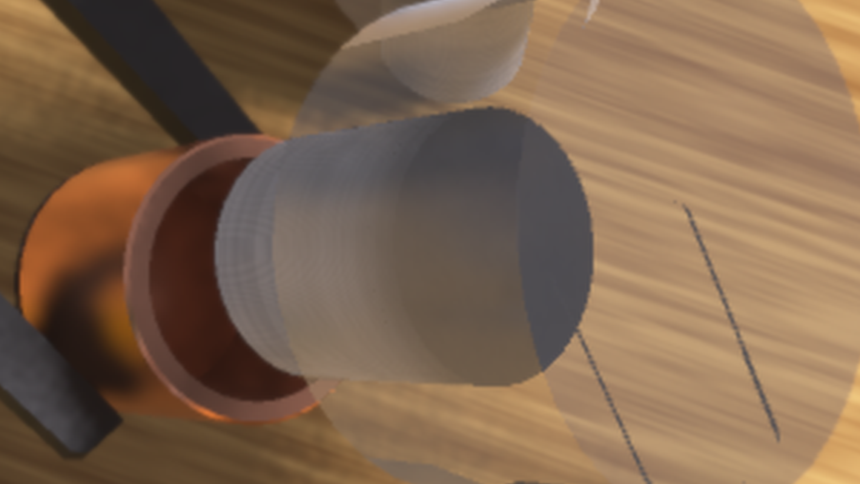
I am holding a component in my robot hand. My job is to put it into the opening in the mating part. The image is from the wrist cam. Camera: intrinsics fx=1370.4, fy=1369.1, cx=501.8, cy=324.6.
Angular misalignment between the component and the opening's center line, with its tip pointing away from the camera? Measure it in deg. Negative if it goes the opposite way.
-3
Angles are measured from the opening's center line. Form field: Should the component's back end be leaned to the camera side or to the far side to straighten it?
The back end should be leaned 3° to the camera side.
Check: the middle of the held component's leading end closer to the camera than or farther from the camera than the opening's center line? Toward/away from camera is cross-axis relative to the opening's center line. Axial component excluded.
farther
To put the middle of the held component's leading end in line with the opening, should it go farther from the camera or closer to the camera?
closer
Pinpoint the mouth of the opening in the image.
(260, 279)
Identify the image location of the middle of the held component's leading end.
(313, 257)
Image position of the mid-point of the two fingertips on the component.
(591, 241)
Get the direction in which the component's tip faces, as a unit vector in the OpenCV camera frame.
[-0.70, 0.00, 0.72]
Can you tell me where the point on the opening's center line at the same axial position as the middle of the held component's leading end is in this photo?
(288, 278)
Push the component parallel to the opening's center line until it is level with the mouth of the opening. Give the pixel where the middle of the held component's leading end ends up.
(285, 259)
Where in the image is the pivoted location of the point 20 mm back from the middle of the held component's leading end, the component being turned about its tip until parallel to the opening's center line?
(443, 248)
